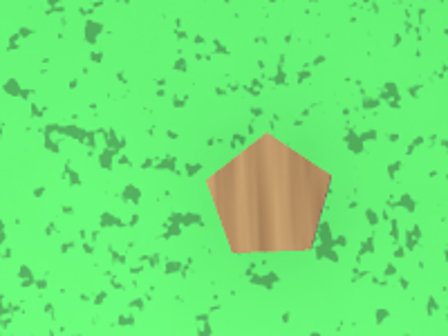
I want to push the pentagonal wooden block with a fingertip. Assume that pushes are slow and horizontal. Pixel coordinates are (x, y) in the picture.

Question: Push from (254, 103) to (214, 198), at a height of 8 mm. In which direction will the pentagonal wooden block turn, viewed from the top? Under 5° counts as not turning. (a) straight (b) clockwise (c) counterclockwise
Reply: c
